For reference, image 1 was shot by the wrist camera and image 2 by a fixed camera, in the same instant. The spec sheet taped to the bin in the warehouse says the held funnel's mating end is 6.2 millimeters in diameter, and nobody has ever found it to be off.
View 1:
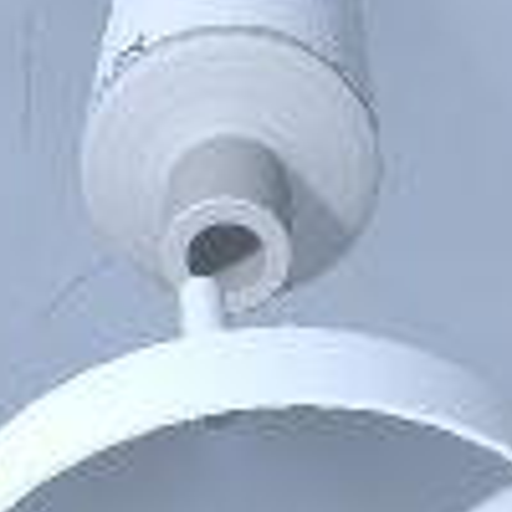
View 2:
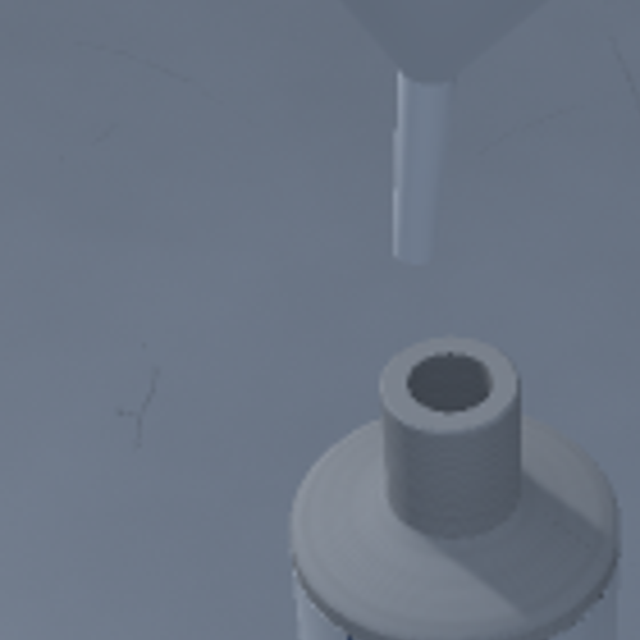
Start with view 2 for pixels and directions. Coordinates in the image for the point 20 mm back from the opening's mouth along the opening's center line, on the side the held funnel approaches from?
[445, 251]

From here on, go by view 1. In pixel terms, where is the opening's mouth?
[226, 258]

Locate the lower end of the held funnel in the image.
[201, 295]

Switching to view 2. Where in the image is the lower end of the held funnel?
[414, 250]

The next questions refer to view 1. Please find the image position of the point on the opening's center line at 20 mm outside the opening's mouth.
[222, 346]

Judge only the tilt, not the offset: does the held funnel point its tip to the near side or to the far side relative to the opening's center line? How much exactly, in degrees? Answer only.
2° to the far side

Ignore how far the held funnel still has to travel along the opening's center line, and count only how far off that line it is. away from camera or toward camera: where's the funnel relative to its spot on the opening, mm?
toward camera, 5 mm

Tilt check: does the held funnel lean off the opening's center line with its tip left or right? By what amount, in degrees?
6° left

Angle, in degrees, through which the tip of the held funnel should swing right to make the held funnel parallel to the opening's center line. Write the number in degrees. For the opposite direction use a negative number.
+6

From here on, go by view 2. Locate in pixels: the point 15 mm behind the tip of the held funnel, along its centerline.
[422, 139]

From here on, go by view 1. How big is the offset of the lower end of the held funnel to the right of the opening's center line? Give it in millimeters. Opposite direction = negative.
-3

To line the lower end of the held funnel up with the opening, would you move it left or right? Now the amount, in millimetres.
3 mm right

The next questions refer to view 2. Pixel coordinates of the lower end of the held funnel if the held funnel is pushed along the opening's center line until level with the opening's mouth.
[419, 359]

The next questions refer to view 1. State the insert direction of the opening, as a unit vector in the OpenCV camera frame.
[0.01, -0.39, 0.92]

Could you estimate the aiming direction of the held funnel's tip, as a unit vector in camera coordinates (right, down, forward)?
[-0.11, -0.36, 0.93]

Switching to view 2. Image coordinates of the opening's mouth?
[450, 382]

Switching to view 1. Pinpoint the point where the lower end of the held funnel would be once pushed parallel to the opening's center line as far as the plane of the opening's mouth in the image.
[206, 224]

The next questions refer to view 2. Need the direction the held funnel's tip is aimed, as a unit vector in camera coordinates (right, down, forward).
[-0.13, 0.68, 0.72]

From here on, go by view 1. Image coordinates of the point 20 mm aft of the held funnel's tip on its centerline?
[216, 388]
